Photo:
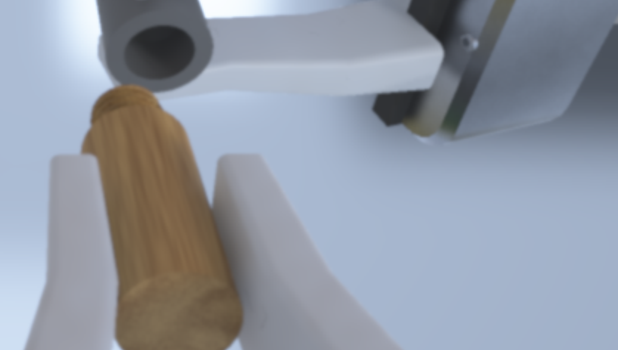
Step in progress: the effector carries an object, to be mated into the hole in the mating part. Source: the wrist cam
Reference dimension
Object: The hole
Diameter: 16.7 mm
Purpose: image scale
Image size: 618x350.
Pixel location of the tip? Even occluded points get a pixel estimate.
(125, 114)

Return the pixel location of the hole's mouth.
(159, 53)

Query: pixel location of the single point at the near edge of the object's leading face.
(119, 86)

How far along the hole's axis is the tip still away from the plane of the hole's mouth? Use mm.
18.9 mm

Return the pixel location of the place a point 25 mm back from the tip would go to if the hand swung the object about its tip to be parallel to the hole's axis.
(142, 205)

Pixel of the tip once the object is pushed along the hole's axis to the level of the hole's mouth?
(115, 57)

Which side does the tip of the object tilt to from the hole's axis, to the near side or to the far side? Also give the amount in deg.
12° to the far side

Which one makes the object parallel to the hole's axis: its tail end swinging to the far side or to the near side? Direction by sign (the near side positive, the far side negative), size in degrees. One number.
-12

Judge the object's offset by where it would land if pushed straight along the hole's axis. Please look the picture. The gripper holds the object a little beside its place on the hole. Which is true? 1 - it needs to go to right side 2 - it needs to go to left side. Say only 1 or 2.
1

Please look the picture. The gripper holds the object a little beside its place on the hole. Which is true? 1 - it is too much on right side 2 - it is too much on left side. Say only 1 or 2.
2

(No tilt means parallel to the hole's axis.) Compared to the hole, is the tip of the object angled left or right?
Left.

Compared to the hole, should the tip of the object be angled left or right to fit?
Right.
